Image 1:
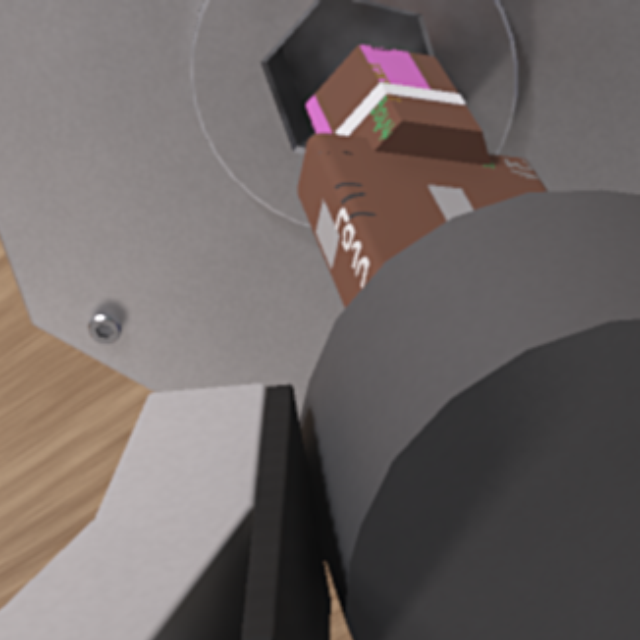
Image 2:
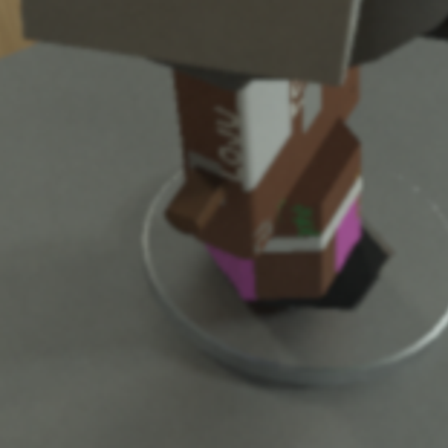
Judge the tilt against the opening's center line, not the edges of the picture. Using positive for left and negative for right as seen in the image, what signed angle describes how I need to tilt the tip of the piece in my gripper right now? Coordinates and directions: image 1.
-13°
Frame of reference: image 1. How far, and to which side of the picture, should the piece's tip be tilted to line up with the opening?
13° to the right
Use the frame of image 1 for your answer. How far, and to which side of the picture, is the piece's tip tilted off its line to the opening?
13° to the left
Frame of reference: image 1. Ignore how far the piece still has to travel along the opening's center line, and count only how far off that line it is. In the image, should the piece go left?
Yes
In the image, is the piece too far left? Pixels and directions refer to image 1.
No
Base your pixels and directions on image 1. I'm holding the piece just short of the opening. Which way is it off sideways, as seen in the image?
Right.
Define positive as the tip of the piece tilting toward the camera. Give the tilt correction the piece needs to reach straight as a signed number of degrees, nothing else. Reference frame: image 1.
-7
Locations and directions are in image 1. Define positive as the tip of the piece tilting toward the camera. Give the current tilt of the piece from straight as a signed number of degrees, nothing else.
7
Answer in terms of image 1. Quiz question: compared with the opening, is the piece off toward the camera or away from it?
Away from it
